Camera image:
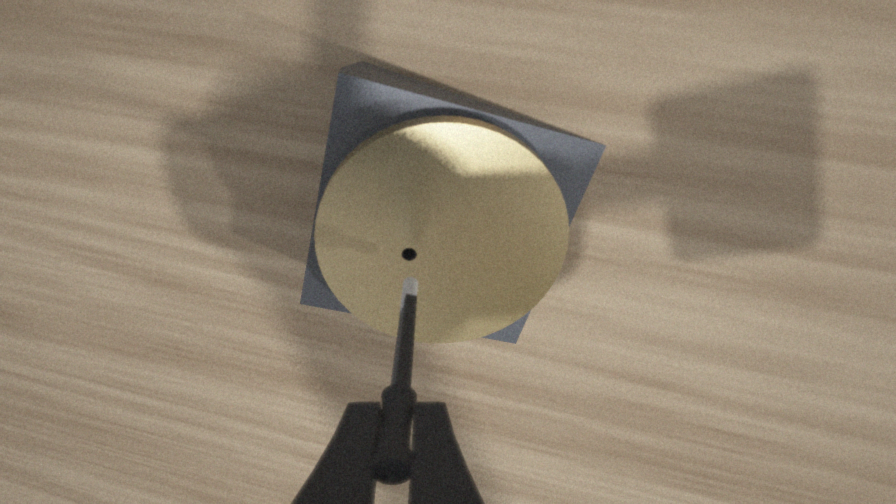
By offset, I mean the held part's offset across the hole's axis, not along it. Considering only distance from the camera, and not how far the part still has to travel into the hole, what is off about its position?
It is too far from the camera

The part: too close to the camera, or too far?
Too far

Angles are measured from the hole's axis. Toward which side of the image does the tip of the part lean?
Right

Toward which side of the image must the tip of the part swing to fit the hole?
Left

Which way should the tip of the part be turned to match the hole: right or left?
Left
